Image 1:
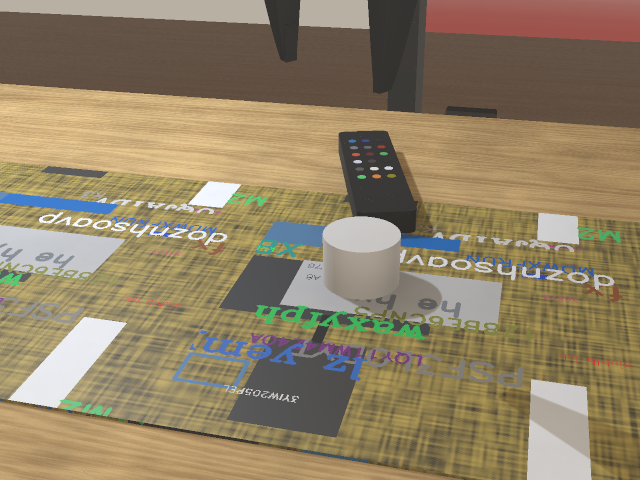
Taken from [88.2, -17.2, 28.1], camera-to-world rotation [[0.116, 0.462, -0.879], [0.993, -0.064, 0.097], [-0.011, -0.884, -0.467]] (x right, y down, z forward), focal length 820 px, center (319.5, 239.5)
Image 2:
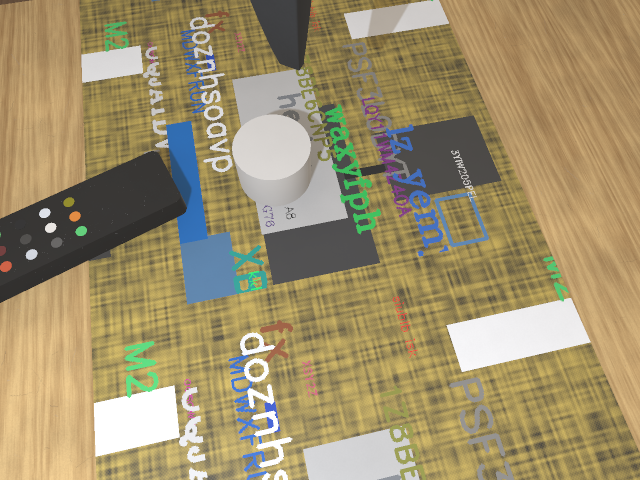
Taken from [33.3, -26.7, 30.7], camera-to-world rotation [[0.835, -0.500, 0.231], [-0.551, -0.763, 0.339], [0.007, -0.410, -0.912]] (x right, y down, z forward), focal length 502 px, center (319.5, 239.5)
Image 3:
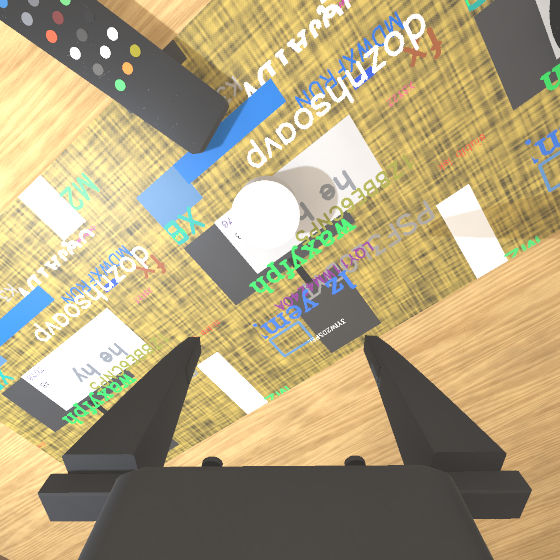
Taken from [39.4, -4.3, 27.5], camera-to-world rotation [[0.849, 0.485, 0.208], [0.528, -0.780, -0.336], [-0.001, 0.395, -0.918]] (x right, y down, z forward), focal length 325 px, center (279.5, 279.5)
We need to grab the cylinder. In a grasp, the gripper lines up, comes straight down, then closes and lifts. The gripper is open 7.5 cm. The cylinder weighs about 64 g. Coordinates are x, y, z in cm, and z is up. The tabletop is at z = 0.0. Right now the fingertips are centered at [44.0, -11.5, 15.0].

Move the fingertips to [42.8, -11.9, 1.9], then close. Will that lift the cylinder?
No.

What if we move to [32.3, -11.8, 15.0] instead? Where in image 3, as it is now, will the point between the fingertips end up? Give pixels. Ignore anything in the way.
[21, 213]

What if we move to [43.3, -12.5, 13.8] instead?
[260, 337]

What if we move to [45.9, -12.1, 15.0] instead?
[309, 368]

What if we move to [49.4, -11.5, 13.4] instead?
[366, 371]

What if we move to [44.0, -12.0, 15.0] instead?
[276, 351]

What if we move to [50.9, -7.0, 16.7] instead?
[485, 363]

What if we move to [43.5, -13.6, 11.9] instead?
[253, 334]

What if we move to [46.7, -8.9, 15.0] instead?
[364, 328]
